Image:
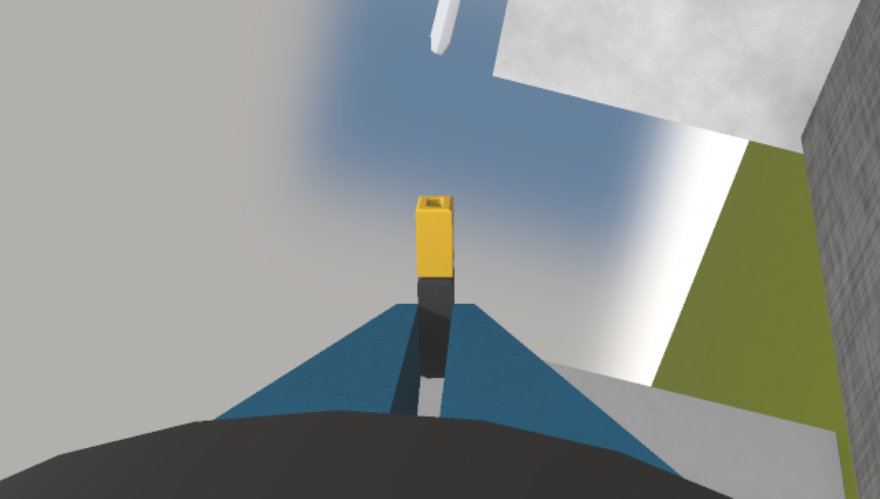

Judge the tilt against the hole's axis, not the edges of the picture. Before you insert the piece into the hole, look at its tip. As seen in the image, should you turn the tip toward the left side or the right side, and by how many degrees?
The right side, 15 degrees
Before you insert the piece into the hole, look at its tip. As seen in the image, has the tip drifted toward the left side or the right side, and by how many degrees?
The left side, 15 degrees
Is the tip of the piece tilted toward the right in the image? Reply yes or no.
no
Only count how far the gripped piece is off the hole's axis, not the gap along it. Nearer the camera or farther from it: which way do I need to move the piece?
Farther from it.
